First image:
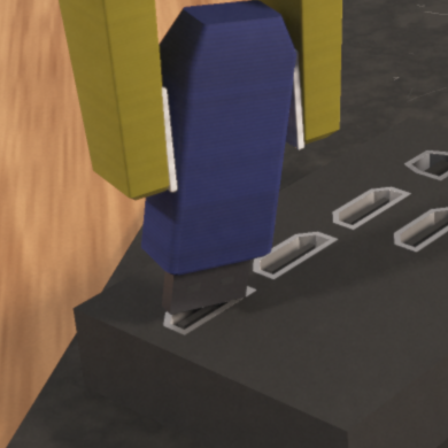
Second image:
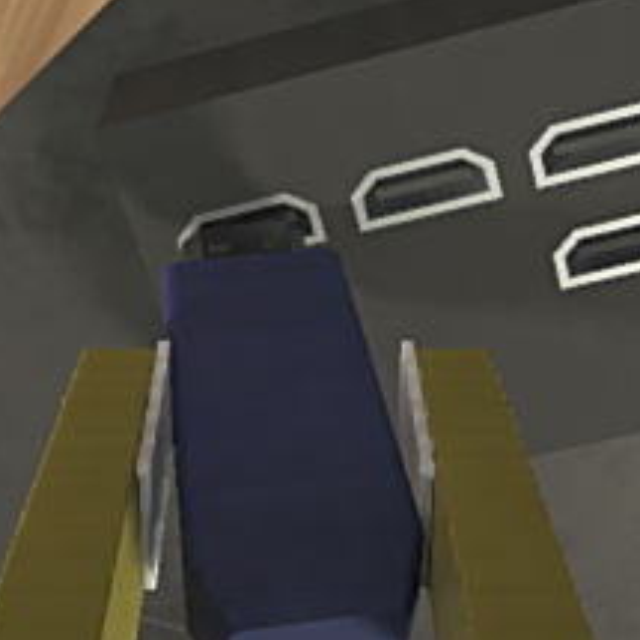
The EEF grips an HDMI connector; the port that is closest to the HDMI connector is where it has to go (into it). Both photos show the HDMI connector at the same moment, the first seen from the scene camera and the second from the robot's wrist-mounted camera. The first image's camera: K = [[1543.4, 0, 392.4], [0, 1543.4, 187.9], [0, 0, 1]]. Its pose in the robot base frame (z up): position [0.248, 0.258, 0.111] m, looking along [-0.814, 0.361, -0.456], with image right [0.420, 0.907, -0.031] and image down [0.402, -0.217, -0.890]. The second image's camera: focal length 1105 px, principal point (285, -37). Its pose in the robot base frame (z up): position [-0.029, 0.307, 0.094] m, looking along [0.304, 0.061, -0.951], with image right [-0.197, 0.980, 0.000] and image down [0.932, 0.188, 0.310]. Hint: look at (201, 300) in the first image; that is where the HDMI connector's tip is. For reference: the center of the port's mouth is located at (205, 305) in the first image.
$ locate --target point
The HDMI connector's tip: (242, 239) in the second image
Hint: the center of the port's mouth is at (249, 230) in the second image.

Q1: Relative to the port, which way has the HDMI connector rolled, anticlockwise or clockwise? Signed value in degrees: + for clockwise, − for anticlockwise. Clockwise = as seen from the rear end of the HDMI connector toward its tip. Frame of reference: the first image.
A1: +16
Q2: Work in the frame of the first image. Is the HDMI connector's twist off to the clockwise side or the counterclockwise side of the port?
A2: clockwise
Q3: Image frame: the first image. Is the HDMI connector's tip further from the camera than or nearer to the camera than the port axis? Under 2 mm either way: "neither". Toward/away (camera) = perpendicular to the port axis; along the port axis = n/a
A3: neither
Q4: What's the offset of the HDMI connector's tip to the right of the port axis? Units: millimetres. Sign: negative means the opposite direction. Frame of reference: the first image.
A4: -0.5
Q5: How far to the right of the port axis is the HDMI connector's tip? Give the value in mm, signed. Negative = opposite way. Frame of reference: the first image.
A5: -0.5
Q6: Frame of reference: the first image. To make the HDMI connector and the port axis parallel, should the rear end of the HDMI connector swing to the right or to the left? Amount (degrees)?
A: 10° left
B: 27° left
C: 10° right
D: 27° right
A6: A
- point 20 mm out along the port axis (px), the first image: (194, 195)
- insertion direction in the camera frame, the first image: [0.03, 0.89, 0.46]
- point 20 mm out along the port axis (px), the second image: (242, 340)
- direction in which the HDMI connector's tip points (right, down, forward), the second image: [-0.15, -0.40, 0.91]
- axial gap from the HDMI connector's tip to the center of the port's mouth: 1.4 mm
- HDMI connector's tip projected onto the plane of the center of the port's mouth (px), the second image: (242, 232)
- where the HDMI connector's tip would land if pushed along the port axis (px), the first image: (202, 307)
